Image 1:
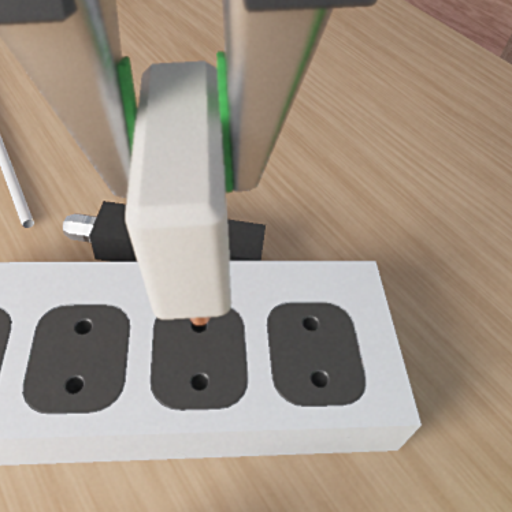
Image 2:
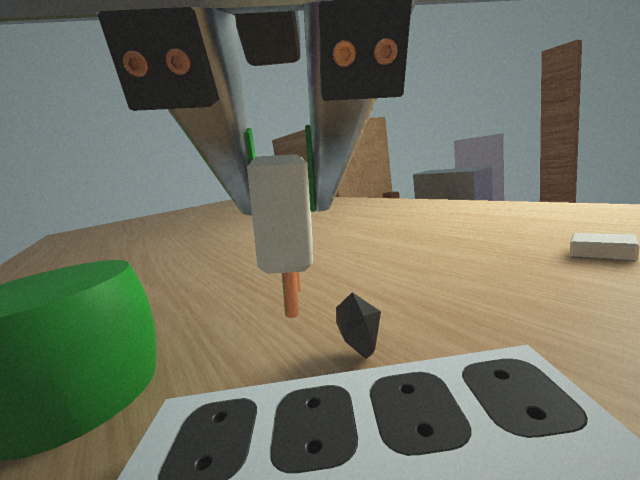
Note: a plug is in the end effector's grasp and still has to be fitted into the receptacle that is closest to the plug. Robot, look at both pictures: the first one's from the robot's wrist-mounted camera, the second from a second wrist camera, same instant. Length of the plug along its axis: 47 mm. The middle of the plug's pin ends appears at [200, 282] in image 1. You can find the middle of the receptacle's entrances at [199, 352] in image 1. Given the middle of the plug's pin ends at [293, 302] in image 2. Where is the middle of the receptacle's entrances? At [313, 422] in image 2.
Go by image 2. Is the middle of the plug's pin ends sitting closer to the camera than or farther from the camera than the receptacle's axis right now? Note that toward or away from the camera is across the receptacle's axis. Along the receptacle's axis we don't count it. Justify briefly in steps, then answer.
Image 2: tip at [293, 302], receptacle at [313, 422]
Image 1: tip at [200, 282], receptacle at [199, 352]
Let g be the gap along the axis, d the offset away from image 2's camera, and s the offset to the right in image 2
s ≈ 0.8 mm
In image 2 it looks 35.2 mm out along the axis: 0.73 g + 0.68 d = 35.2
In image 1 it looks 16.0 mm out along the axis: 0.46 g - 0.88 d - 0.13 s = 16.0
Solving: g = 43.9 mm, d = 4.6 mm
Final answer: farther
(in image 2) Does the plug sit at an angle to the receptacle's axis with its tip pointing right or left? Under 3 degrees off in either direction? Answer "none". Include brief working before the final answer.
Tip at [293, 302]
30 mm back along its center line: [286, 212]
If it were straight, that would be at [277, 213]
The difference has a component of 9.2 px right
At about 3.24 px/mm, that's 9.2 / 3.24 = 2.8 mm
Its back end leans asin(2.8 / 30) = 5° that way, so its tip points left
Final answer: left
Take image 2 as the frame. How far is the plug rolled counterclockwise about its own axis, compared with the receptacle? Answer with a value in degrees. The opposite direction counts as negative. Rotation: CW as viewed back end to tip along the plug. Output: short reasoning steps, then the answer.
Across its tip, its midline runs from [287, 302] to [300, 301]
Matched to the receptacle, that would run from [287, 302] to [300, 301]
So it's rolled about 0°
Final answer: 0
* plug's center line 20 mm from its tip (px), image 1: [192, 227]
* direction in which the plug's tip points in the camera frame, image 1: [0.02, 0.63, 0.77]
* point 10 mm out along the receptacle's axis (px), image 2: [309, 398]
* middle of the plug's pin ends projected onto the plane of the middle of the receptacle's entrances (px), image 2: [314, 412]
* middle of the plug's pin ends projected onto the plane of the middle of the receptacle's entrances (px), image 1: [198, 365]
